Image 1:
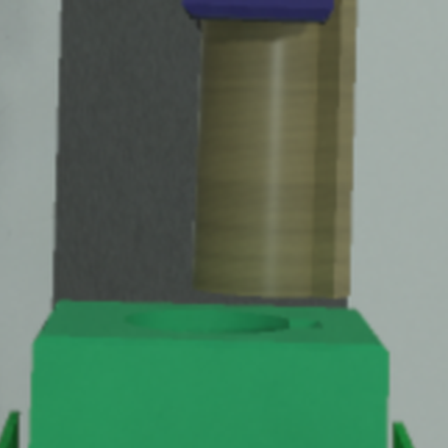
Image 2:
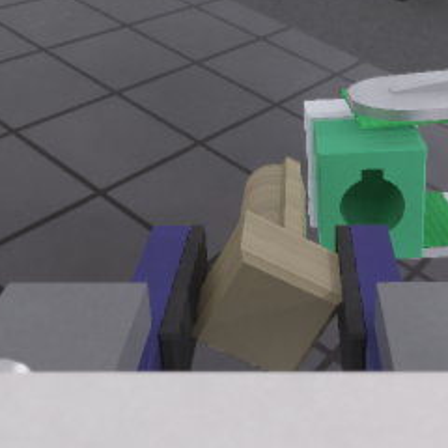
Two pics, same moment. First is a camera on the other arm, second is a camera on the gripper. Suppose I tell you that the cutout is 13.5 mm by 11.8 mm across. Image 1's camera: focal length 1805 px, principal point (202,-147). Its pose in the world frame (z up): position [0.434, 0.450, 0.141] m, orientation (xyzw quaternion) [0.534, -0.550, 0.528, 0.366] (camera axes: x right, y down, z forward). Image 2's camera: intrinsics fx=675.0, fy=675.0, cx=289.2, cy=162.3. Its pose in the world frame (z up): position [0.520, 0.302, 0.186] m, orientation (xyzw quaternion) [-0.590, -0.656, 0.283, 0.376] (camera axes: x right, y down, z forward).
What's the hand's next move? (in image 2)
Twist the held piece 31° counterclockwise, as seen from its back end. Move the held piece 17.0 mm right and 5.7 mm away from the camera. Then guide it straight in.
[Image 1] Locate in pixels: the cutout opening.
(209,321)
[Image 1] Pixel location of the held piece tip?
(260,289)
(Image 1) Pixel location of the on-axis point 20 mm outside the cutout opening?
(217,28)
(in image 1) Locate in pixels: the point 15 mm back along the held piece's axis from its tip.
(266,96)
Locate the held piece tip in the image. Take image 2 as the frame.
(274,192)
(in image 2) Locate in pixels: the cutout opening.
(372,207)
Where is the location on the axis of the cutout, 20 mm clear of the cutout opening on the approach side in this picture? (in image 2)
(388,266)
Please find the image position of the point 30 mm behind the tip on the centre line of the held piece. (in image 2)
(268,284)
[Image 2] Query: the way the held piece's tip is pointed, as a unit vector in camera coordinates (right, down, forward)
[0.01, -0.38, 0.92]
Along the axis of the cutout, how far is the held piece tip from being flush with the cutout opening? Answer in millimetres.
0.2 mm
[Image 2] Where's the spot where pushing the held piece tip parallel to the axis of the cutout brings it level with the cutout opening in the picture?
(274,191)
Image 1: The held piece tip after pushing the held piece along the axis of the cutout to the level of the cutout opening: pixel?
(260,292)
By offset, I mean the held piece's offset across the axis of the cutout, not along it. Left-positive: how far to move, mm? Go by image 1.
3.6 mm
